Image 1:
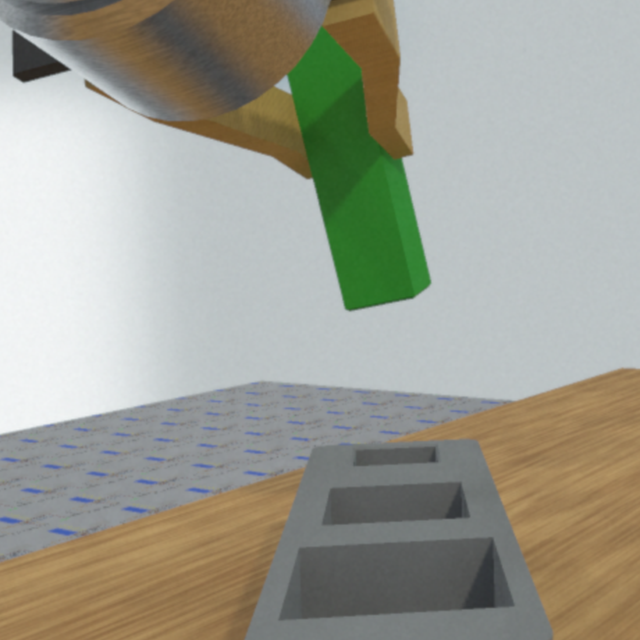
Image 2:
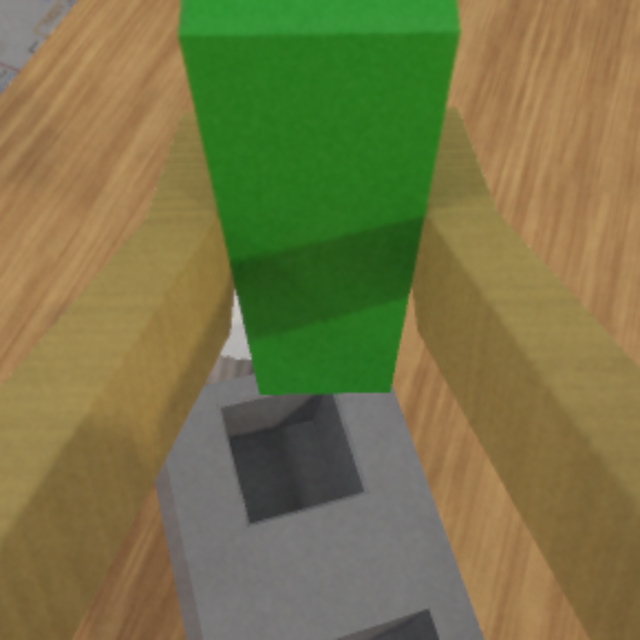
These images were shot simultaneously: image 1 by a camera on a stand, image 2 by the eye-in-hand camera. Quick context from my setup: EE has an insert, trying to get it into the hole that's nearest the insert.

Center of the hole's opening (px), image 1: (395, 454)
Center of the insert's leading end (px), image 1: (390, 298)
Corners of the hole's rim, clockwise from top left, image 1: (355, 447), (435, 444), (438, 461), (352, 465)
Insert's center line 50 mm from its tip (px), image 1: (359, 172)
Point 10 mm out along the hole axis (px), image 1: (394, 428)
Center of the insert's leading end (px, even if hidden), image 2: (324, 333)
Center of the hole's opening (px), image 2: (291, 448)
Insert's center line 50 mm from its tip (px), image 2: (322, 233)
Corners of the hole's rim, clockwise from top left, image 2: (220, 406), (329, 381), (365, 490), (249, 522)
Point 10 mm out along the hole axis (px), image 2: (297, 434)
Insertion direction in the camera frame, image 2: [-0.18, 0.59, 0.79]
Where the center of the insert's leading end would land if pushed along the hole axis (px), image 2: (286, 430)
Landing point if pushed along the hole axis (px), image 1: (395, 451)

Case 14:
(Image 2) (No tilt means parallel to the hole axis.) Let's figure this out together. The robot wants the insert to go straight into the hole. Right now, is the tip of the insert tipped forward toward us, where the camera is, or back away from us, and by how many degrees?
Back away from us, 9.5 degrees.

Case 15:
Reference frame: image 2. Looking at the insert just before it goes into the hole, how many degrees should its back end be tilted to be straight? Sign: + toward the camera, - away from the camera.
-9.5°

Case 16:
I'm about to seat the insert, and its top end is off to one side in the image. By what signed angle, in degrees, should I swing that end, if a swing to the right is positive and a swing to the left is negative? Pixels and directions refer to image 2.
7.3°

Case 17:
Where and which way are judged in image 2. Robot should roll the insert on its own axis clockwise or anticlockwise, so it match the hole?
anticlockwise

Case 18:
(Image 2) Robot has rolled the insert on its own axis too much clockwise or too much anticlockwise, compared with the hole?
clockwise

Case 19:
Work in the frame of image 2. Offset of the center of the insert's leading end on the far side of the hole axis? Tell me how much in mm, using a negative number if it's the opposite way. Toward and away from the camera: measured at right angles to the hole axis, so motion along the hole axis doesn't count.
+3.9

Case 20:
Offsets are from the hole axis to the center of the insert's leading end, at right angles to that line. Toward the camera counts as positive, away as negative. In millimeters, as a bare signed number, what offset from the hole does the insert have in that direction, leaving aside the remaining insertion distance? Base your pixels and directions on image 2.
-3.9

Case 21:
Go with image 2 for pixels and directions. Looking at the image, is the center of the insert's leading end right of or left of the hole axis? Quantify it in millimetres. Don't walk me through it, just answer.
Left, 3.0 mm

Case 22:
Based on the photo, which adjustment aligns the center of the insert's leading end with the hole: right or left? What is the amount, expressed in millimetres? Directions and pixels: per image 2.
Right, 3.0 mm

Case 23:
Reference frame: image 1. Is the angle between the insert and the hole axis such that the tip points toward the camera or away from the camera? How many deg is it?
Away, 3.1 deg

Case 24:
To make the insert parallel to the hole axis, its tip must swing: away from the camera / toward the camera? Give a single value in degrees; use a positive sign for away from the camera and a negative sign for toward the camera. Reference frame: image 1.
-3.1

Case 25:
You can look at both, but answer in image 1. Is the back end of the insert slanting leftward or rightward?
It slants leftward.

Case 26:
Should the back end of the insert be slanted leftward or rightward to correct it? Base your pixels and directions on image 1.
It should be slanted rightward.
